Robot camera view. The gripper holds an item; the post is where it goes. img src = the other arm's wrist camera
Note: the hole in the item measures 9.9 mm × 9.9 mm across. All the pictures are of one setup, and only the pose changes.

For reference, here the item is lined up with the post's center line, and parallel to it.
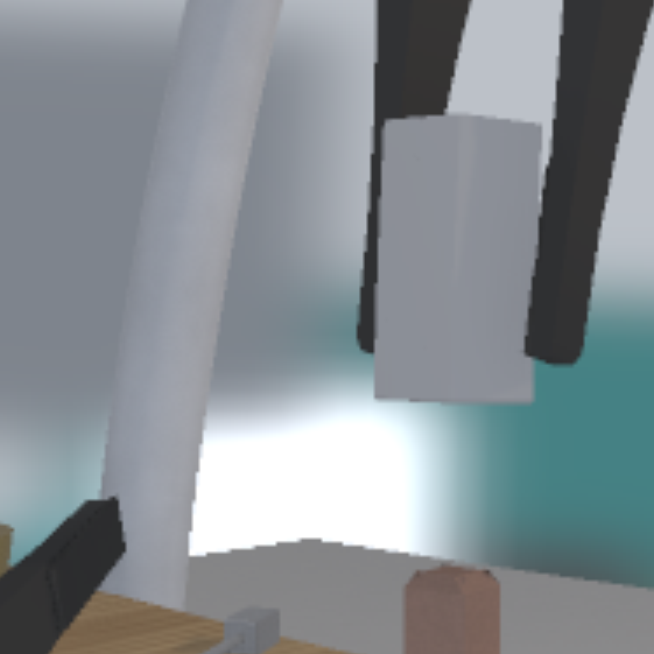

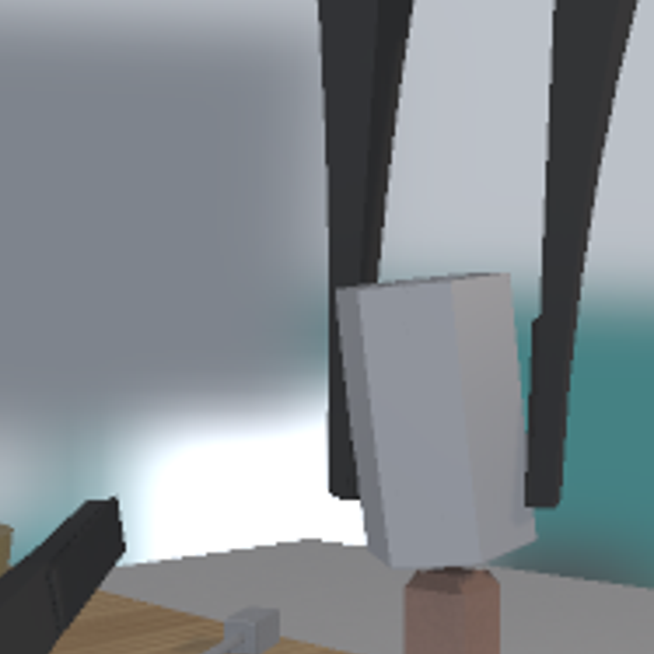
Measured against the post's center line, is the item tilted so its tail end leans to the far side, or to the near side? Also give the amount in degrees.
near side, 5 degrees
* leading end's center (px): (450, 547)

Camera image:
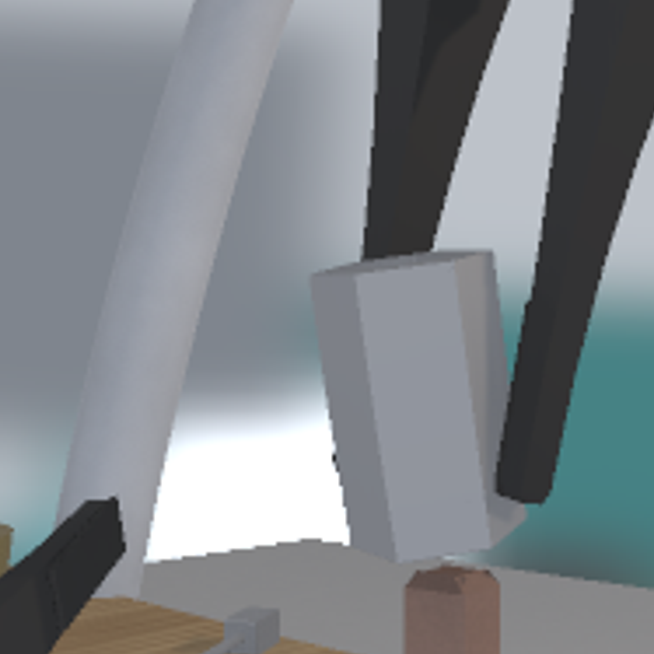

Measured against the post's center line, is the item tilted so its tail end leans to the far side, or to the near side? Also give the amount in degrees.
near side, 9 degrees
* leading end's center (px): (439, 534)

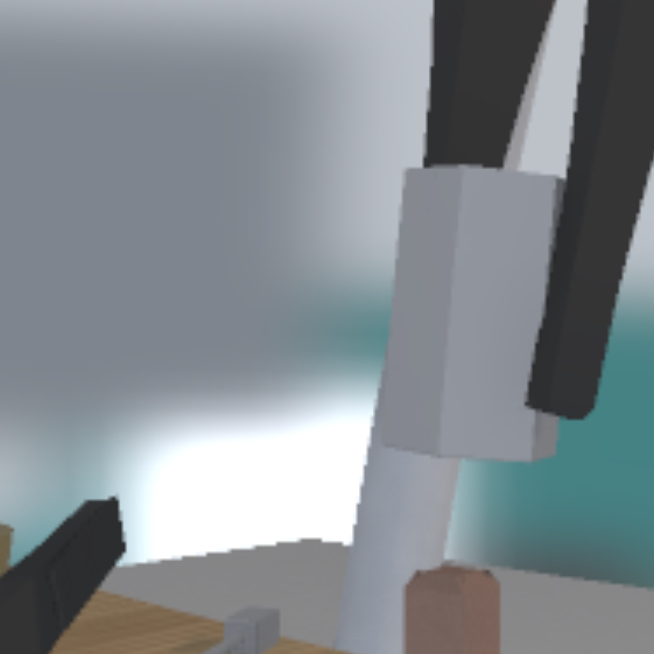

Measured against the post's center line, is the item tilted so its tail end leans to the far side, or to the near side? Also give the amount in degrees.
near side, 1 degree
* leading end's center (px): (469, 451)

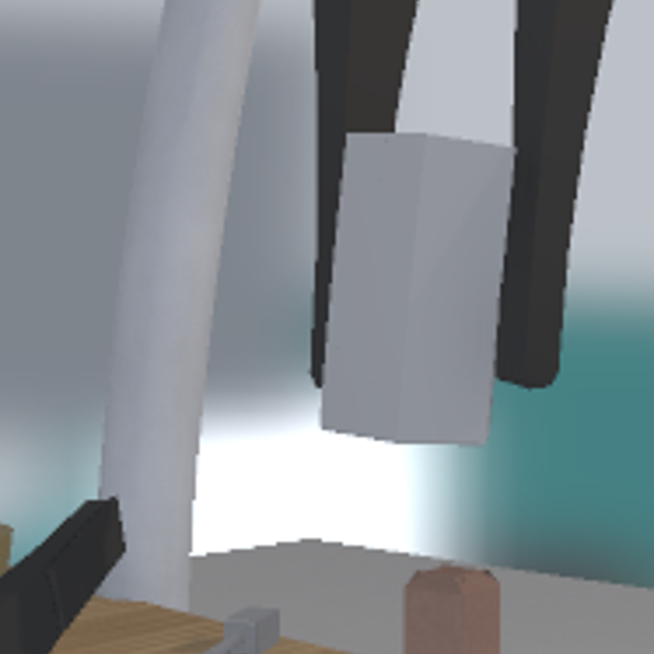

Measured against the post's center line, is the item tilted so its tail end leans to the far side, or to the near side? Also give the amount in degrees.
near side, 3 degrees
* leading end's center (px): (407, 432)

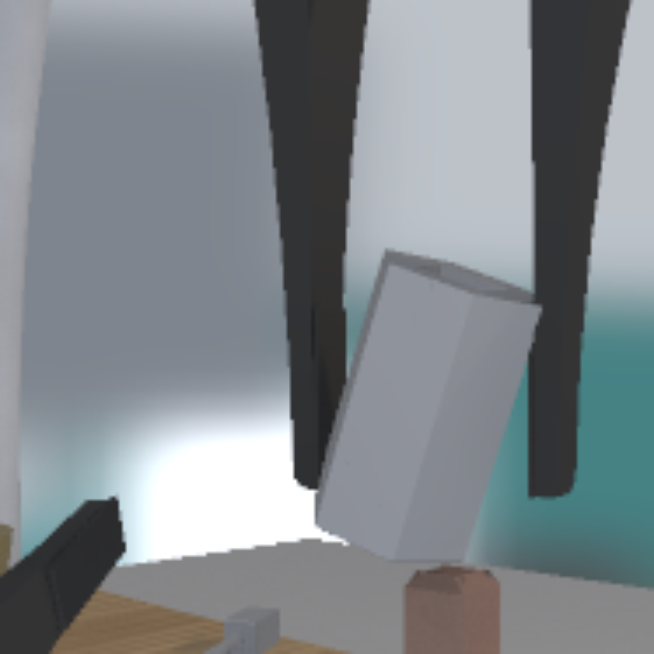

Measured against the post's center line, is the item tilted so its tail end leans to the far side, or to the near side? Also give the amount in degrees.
near side, 12 degrees
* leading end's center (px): (386, 529)
